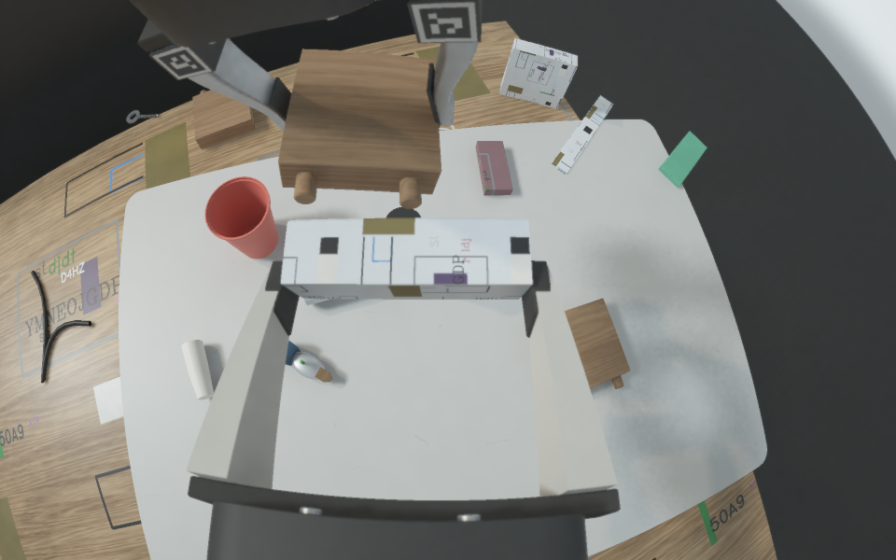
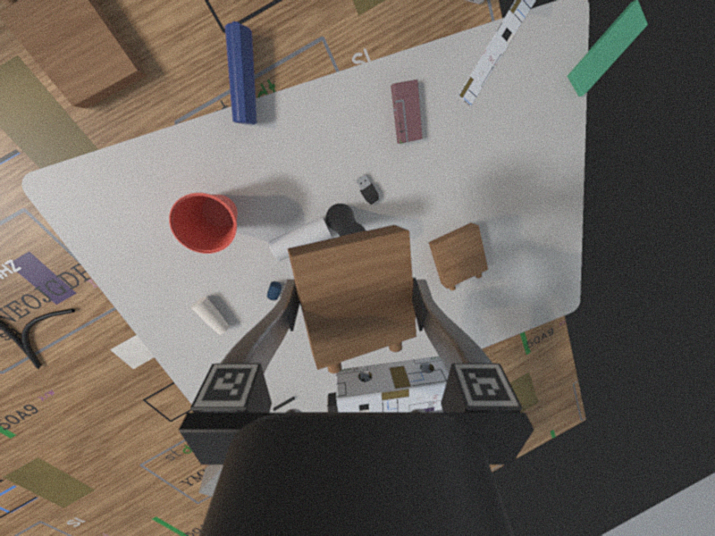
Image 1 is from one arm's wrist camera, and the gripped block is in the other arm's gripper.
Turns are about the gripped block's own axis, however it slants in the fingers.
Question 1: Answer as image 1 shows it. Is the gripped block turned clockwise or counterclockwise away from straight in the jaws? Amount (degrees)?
19° clockwise

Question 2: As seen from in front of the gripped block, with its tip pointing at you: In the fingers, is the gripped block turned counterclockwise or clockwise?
Clockwise

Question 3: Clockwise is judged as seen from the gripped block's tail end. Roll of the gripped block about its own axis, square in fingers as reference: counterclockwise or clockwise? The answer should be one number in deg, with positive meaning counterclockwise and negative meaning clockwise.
19
